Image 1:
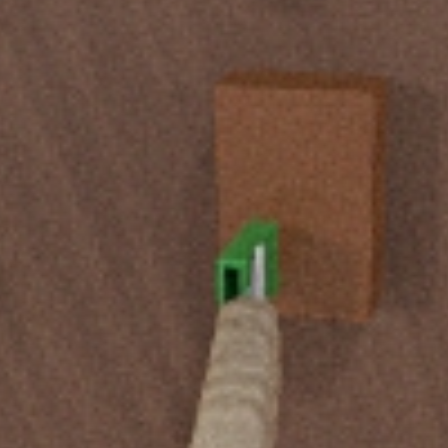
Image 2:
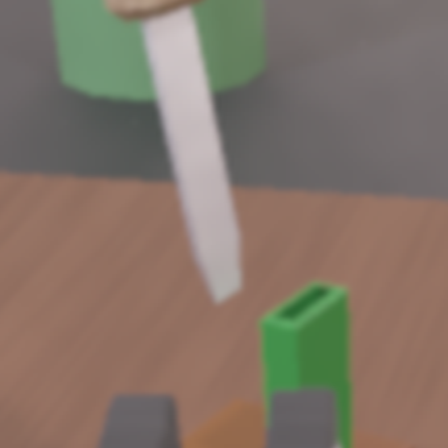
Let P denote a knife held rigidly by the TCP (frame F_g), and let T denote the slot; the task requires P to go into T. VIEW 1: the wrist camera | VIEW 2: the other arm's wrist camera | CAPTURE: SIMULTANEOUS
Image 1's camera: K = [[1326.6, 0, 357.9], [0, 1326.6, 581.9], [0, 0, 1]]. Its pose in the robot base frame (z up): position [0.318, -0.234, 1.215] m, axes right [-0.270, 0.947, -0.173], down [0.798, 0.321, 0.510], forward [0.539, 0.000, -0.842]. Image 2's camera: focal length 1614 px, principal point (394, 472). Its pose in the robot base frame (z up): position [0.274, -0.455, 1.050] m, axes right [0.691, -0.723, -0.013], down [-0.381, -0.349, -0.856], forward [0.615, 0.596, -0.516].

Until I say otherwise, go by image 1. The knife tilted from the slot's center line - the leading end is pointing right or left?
Left
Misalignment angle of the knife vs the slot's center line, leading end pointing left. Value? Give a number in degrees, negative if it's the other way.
11
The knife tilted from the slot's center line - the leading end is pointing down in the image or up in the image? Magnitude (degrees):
1 degree up
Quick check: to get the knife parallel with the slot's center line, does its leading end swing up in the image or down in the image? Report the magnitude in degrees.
1 degree down
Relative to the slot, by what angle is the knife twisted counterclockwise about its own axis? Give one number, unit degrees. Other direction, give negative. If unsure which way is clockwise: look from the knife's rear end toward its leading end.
3
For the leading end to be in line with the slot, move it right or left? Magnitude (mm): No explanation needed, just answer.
8 mm left
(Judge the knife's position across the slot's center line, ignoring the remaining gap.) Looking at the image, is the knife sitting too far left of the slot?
No
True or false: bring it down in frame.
True
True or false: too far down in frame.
False
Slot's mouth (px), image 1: (232, 296)
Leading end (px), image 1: (262, 260)
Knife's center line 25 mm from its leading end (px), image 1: (256, 302)
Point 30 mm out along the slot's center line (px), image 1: (195, 345)
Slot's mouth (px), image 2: (305, 302)
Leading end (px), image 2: (227, 295)
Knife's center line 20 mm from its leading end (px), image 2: (200, 170)
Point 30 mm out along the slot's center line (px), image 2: (296, 121)
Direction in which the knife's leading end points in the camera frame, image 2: [0.16, 0.90, 0.41]
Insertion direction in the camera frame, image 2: [0.01, 0.86, 0.52]
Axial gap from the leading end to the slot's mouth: 4 mm
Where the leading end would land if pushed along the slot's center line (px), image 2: (229, 316)
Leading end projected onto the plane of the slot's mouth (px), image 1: (266, 255)
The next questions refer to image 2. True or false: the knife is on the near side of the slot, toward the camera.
True
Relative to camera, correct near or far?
Far
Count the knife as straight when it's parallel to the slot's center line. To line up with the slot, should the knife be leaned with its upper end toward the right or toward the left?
Its upper end should be leaned toward the right.
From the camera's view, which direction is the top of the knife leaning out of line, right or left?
Left
